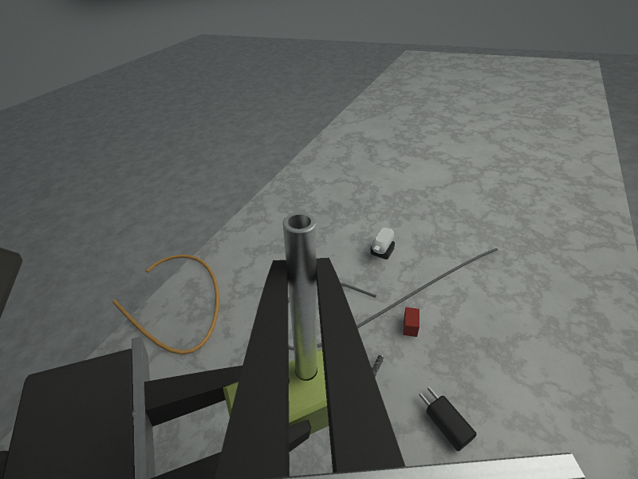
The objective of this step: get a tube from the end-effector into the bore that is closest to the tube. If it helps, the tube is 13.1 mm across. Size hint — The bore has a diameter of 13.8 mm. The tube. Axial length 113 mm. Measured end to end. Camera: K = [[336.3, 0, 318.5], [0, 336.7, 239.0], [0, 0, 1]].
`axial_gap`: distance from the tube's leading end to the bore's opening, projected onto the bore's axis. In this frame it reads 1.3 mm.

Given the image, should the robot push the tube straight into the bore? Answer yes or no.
Yes. It's lined up and straight, so slide it straight in.
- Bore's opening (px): (306, 369)
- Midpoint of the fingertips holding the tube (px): (301, 265)
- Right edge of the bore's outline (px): (317, 369)
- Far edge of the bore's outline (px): (305, 359)
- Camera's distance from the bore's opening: 22.1 cm
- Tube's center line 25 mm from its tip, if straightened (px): (305, 346)
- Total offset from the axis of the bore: 0.1 mm
